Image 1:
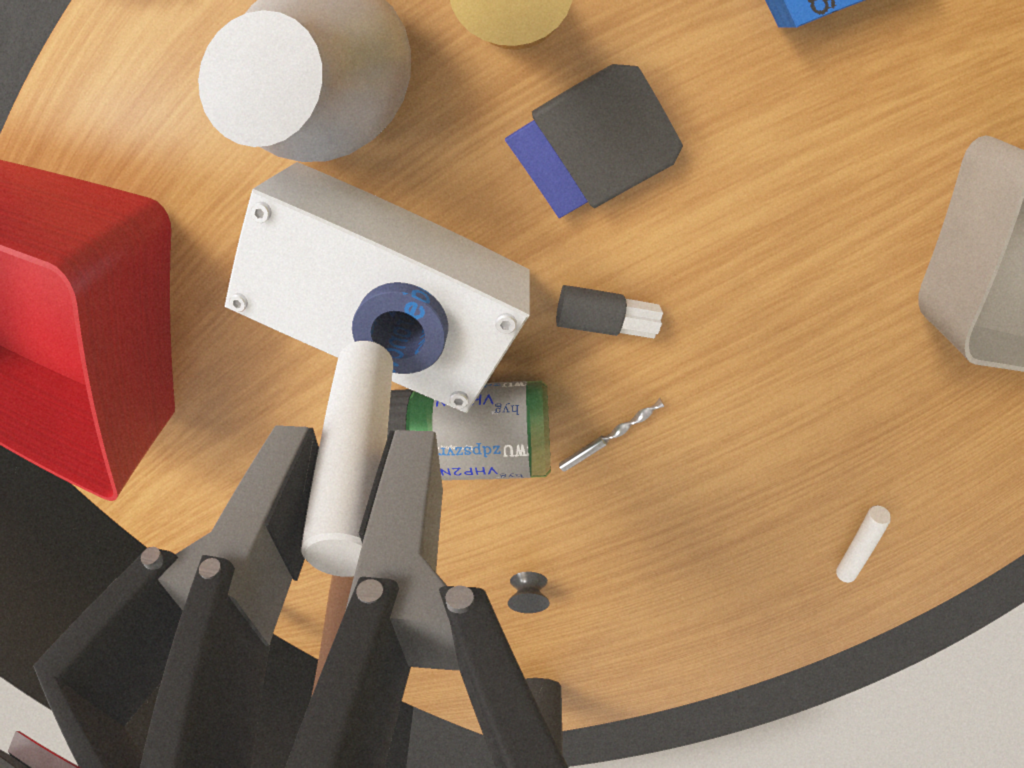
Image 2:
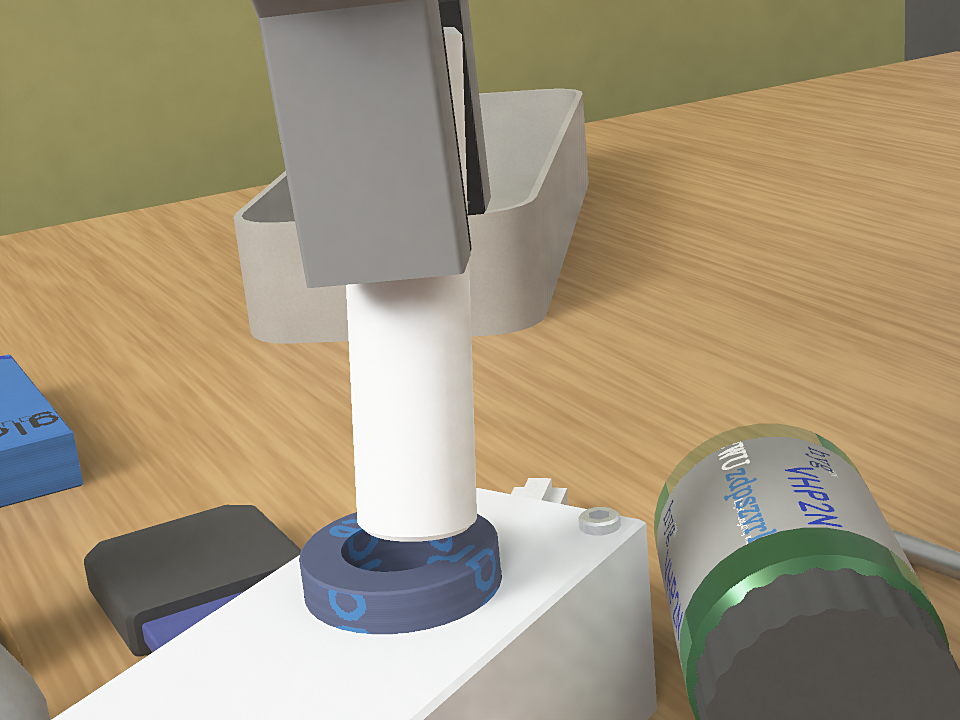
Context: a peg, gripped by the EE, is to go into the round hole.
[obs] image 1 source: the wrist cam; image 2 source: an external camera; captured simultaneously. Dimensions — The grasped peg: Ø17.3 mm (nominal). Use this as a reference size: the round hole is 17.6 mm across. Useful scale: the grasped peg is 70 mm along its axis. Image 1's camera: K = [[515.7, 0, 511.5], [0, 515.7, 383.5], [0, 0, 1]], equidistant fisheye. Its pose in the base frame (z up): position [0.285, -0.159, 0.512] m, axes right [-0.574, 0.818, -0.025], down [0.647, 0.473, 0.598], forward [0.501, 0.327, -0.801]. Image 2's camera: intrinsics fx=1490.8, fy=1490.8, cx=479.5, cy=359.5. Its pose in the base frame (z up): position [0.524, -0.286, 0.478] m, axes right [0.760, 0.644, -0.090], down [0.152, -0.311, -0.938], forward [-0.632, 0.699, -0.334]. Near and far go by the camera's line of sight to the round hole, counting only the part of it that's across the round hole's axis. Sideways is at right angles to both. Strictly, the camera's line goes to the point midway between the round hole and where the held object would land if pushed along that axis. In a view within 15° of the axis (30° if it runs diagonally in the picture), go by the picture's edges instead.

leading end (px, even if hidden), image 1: (365, 362)
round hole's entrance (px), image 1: (397, 335)
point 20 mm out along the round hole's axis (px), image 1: (383, 372)
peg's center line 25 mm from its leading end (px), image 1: (357, 417)
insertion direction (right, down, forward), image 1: [0.02, -0.60, 0.80]
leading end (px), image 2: (417, 524)
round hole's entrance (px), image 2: (398, 544)
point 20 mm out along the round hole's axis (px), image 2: (383, 423)
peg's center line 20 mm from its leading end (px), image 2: (412, 389)
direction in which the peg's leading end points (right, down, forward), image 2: [0.03, 0.98, 0.20]
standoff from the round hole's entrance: 0.0077 m
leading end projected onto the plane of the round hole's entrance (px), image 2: (423, 572)
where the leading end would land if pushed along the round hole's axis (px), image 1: (371, 348)

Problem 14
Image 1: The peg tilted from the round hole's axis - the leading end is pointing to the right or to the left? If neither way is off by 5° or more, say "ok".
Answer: left

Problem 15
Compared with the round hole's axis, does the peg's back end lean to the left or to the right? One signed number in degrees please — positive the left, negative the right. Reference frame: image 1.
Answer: -8.8

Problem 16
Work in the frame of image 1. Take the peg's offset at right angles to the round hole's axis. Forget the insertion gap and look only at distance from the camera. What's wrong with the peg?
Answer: Too far from the camera.

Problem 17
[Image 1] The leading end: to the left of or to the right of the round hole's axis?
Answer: left

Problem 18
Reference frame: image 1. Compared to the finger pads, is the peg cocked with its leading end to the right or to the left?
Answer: left

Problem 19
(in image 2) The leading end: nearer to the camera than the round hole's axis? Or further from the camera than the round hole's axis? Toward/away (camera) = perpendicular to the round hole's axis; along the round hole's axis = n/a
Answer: nearer

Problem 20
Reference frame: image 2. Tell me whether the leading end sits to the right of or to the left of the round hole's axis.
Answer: right
